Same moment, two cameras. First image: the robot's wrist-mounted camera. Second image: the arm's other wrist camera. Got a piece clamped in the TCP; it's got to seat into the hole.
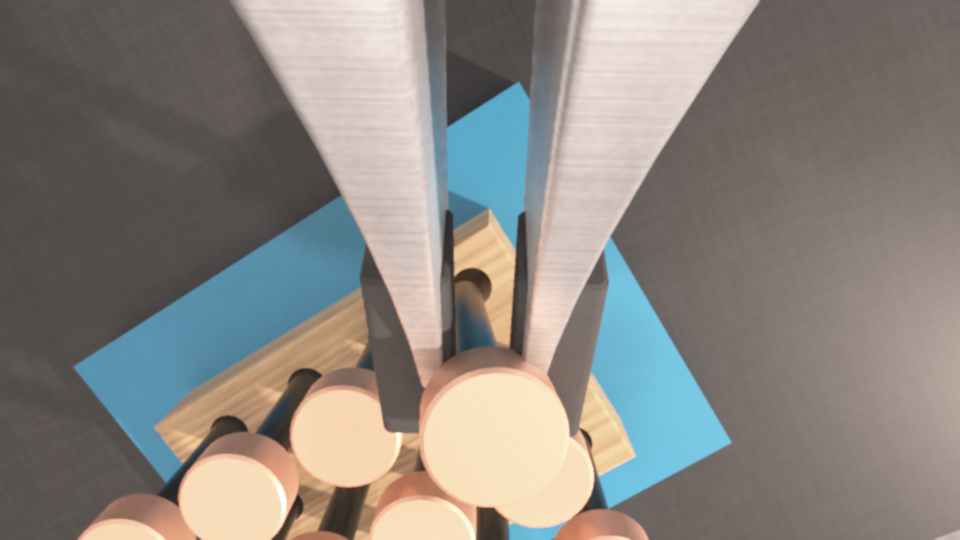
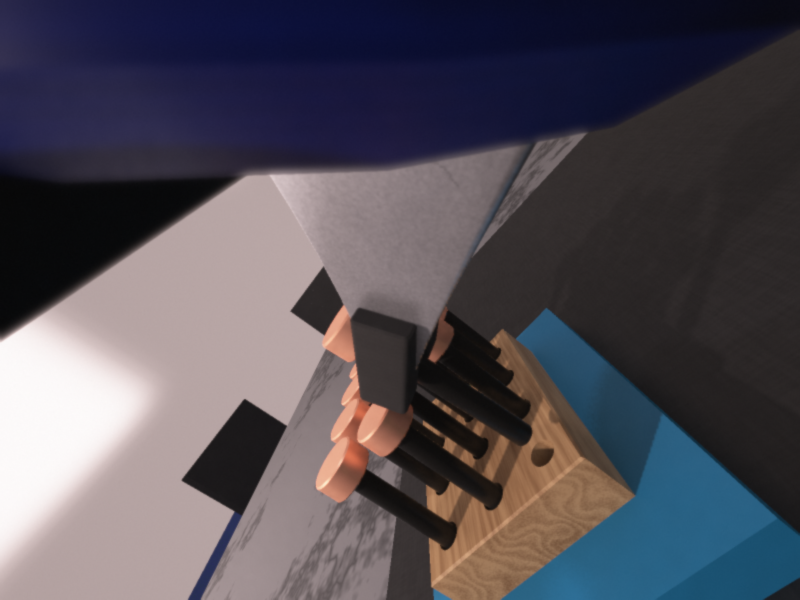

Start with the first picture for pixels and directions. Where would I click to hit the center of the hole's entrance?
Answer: (471, 287)
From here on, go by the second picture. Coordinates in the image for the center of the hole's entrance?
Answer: (542, 452)
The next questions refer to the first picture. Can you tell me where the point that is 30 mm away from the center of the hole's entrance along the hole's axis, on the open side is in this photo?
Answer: (467, 333)
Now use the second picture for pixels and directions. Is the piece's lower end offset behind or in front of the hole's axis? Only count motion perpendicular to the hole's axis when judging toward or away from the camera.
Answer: behind
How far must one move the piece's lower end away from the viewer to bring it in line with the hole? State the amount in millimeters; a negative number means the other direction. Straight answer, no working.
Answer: -1
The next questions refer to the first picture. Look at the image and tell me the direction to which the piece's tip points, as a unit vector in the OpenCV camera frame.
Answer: [-0.07, -0.21, 0.98]
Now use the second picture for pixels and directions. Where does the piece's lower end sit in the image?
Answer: (523, 434)
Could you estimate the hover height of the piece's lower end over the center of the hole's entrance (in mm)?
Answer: 8 mm
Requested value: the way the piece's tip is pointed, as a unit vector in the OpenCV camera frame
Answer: [0.80, 0.55, 0.24]
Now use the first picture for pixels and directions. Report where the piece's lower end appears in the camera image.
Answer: (464, 298)
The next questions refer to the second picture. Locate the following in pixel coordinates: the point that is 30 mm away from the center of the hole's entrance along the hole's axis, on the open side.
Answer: (464, 396)
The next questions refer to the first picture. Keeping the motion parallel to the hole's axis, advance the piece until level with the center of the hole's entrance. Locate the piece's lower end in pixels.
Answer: (465, 287)
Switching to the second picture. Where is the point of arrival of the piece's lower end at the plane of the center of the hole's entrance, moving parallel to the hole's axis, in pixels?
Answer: (542, 448)
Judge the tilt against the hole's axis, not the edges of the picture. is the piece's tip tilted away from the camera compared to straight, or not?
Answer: yes
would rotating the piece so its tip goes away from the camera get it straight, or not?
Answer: no
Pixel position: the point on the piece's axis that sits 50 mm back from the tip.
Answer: (383, 345)
